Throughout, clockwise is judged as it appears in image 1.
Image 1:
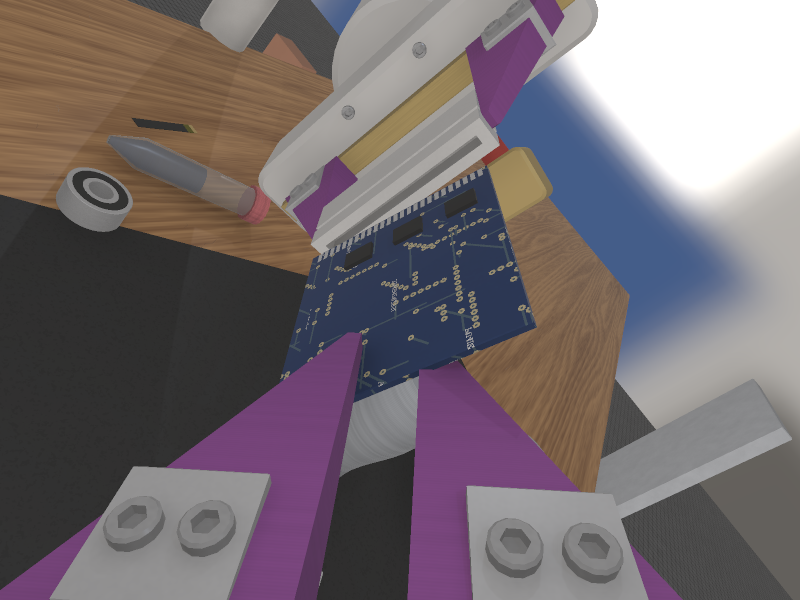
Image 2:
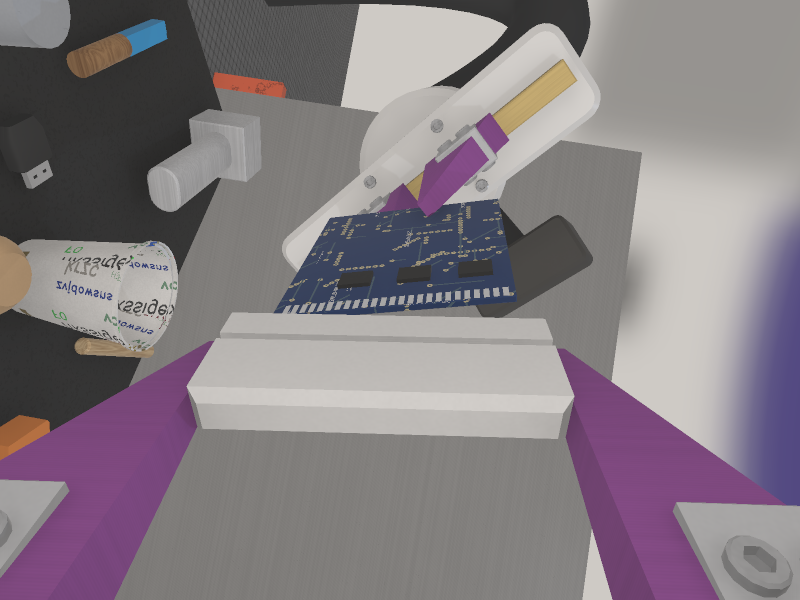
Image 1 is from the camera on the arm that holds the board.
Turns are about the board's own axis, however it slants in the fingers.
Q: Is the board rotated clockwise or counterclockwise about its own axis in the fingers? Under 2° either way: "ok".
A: counterclockwise

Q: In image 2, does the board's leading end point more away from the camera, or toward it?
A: toward

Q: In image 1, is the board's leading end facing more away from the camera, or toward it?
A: away
